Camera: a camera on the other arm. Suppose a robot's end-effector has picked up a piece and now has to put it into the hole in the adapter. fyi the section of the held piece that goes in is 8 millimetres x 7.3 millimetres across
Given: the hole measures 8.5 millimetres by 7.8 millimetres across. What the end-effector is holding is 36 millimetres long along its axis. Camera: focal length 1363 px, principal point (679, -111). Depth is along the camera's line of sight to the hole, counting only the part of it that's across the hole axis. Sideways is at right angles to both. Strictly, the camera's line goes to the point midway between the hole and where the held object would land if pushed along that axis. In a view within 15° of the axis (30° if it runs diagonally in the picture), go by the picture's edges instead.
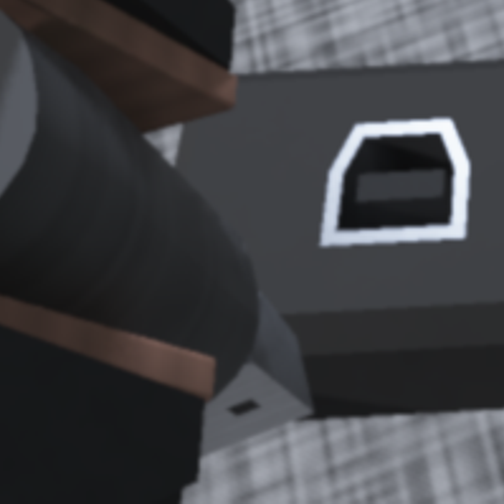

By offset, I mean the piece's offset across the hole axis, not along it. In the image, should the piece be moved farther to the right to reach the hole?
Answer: Yes
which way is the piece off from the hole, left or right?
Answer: left
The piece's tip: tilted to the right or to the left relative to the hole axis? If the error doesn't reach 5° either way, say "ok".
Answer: ok
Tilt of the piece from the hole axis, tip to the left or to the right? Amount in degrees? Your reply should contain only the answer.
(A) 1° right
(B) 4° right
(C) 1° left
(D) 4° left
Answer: B
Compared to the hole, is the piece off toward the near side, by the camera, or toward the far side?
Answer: Toward the near side, 14.4 mm.
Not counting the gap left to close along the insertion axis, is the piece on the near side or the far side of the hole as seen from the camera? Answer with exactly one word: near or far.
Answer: near
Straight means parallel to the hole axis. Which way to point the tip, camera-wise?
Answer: Toward the camera.
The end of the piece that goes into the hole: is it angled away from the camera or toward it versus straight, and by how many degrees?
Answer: Away from the camera, 5°
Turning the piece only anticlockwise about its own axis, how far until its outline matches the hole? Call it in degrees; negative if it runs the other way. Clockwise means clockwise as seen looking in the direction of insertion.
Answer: -19
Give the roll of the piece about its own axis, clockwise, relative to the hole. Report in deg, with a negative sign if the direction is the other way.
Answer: -19
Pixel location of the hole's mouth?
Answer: (398, 180)
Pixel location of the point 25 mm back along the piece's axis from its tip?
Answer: (38, 234)
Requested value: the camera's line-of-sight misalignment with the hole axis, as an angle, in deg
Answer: 30°
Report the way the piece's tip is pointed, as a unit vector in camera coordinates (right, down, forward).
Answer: [0.03, 0.53, 0.85]
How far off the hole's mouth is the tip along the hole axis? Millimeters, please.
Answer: 16.4 mm
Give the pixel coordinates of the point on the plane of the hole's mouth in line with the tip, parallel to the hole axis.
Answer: (303, 464)
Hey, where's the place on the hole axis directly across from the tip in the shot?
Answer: (349, 65)
